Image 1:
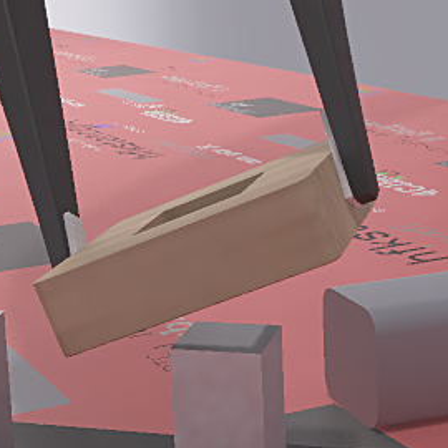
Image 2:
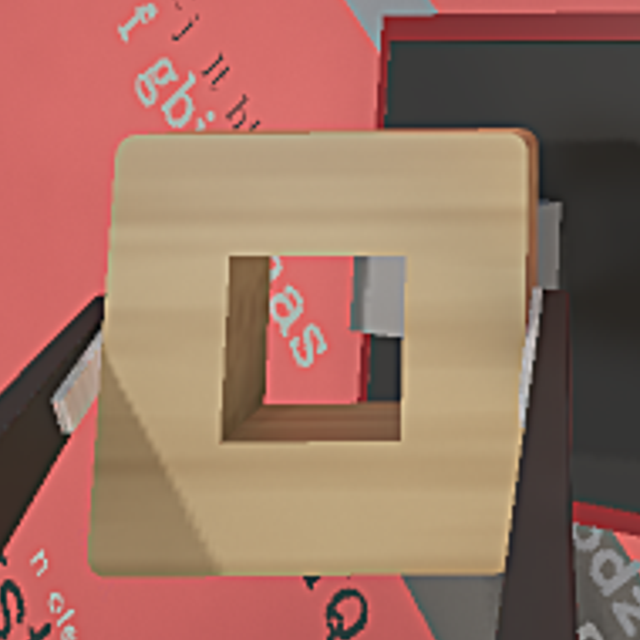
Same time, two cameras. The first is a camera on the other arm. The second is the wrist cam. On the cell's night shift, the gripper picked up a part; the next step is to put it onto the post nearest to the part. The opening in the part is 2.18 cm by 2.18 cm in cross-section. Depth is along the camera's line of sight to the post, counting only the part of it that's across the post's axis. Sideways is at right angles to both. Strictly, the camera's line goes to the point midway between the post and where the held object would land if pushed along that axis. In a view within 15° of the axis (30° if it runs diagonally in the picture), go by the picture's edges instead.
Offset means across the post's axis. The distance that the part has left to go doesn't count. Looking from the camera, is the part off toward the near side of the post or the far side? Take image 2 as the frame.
Far side
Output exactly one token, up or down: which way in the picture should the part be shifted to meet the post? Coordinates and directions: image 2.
up
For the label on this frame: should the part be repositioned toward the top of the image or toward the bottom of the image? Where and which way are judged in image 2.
Top
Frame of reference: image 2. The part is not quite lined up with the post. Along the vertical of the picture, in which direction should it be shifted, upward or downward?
Upward
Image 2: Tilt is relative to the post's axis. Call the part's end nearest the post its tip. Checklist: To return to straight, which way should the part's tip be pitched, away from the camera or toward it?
The tip should be pitched 20° toward the camera.
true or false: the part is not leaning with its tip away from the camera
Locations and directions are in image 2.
false
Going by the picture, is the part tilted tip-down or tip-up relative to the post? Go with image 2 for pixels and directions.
tip-up
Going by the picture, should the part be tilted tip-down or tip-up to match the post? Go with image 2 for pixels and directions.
tip-down
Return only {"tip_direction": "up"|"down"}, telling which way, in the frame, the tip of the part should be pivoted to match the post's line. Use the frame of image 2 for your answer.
{"tip_direction": "down"}
